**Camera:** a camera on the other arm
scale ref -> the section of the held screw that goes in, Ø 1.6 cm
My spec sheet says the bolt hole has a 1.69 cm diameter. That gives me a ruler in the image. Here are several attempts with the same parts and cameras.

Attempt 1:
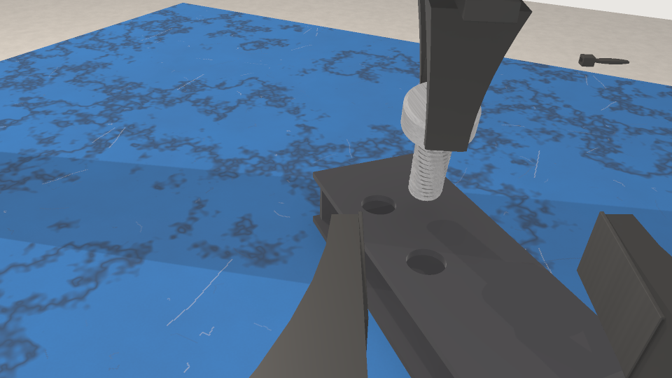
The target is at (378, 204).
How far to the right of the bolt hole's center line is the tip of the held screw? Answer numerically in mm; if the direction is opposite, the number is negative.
20.8
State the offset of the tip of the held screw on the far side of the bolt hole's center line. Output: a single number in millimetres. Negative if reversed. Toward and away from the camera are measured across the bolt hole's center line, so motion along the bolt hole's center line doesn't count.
-3.2
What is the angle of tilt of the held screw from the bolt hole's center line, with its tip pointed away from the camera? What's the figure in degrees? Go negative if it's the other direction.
18
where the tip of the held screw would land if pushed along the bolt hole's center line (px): (421, 212)
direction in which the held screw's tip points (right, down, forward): [-0.01, 0.64, 0.77]
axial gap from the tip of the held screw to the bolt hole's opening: 13.7 mm

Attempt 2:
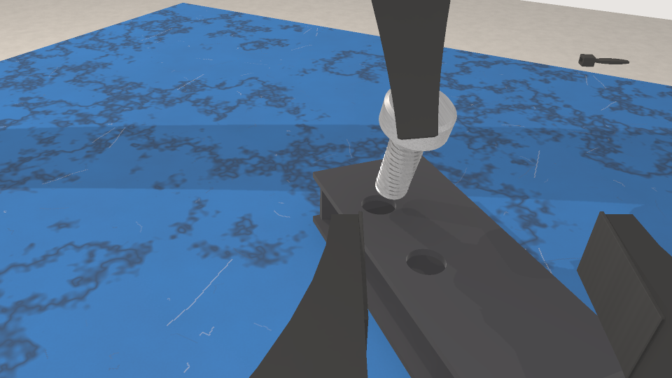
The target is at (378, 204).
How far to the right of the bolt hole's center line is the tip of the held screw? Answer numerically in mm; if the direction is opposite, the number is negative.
5.0
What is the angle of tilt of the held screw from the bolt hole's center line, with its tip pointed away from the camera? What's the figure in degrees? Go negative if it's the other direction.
16
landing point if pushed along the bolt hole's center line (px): (389, 205)
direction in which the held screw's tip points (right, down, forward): [-0.17, 0.64, 0.75]
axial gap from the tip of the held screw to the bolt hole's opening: 10.0 mm

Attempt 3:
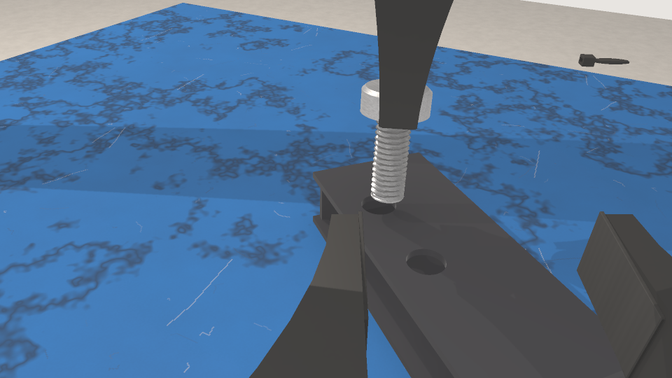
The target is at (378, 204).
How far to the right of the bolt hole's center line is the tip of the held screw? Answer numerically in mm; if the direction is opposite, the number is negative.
3.6
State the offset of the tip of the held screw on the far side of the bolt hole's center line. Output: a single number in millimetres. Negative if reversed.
-5.3
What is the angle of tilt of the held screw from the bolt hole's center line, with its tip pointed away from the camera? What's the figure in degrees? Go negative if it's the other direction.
-7
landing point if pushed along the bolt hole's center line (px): (385, 211)
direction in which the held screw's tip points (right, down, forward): [-0.04, 0.90, 0.43]
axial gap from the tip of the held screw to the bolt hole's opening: 8.5 mm

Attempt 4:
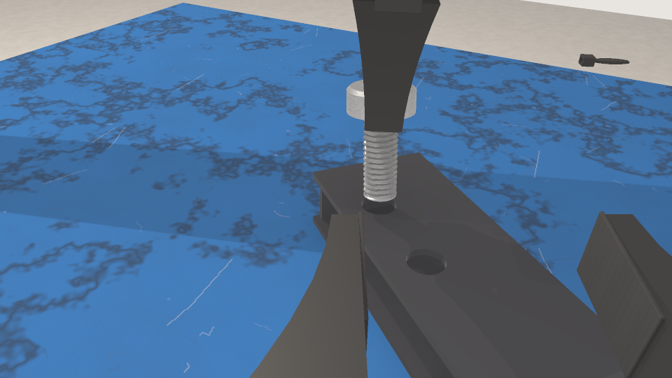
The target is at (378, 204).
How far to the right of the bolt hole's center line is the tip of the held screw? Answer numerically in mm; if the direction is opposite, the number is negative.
0.2
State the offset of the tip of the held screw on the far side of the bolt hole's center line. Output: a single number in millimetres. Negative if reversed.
-3.9
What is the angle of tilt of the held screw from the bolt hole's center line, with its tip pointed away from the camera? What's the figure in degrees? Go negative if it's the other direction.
-8
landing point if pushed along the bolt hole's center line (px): (378, 209)
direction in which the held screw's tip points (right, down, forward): [0.02, 0.91, 0.41]
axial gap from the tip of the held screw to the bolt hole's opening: 7.9 mm

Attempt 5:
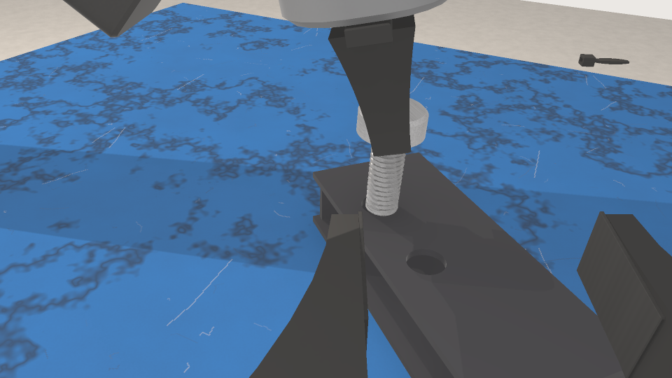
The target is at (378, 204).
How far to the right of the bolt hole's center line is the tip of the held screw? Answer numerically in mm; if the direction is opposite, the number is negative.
1.3
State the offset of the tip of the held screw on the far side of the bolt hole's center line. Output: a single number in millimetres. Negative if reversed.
-2.5
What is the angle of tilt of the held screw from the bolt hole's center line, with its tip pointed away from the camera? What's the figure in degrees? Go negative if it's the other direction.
1
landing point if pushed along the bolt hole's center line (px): (381, 207)
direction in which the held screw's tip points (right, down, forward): [-0.06, 0.83, 0.56]
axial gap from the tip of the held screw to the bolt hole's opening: 0.5 mm

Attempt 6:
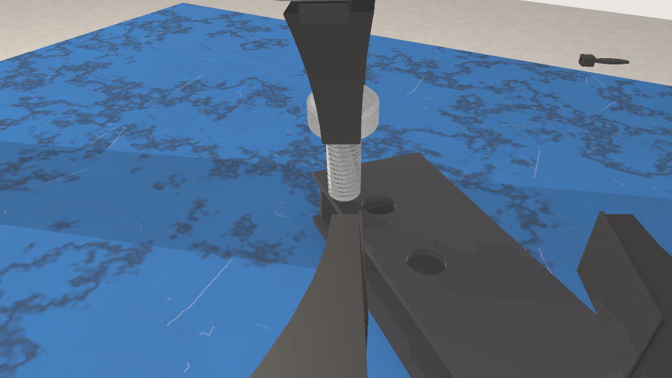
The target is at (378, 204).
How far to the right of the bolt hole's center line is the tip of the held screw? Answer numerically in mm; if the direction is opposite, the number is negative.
-16.9
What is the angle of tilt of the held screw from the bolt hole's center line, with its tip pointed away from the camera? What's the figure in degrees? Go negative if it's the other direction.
10
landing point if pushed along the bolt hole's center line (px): (344, 202)
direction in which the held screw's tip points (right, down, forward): [0.02, 0.74, 0.67]
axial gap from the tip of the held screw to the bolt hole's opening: 6.7 mm

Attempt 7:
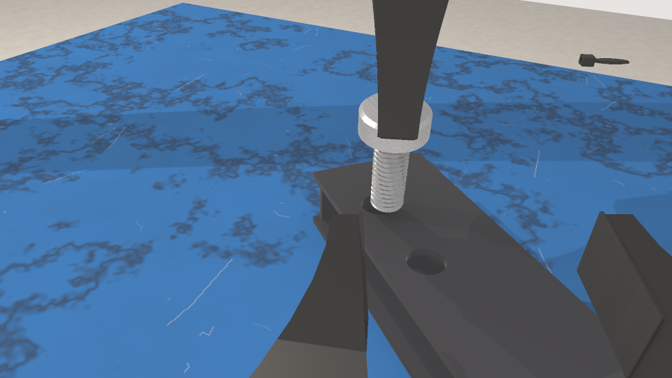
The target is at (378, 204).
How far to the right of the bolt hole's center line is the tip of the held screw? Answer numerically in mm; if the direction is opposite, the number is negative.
3.7
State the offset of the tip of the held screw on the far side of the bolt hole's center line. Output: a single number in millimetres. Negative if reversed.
-4.4
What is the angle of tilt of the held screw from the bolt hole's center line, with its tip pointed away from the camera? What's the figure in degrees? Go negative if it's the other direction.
9
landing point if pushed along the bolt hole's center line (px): (386, 210)
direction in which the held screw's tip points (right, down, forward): [-0.01, 0.75, 0.66]
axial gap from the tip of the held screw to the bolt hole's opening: 4.8 mm

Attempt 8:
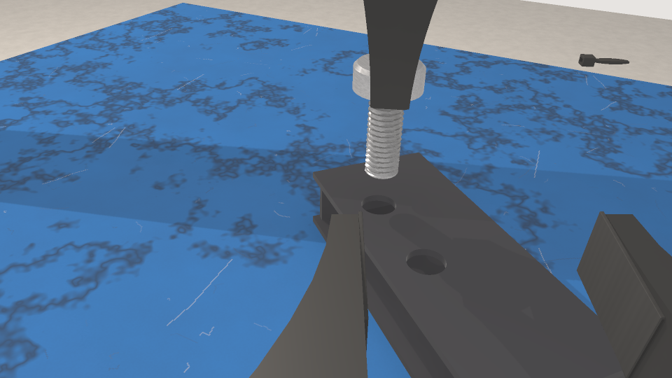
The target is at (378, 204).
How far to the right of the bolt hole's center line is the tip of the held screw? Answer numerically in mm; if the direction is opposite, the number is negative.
0.0
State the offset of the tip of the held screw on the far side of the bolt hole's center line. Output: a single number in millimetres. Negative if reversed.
0.0
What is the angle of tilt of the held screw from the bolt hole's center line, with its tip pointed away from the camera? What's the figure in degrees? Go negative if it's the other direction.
0
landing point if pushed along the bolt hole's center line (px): (378, 204)
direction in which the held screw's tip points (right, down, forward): [-0.02, 0.84, 0.54]
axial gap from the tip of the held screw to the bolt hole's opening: 18.9 mm
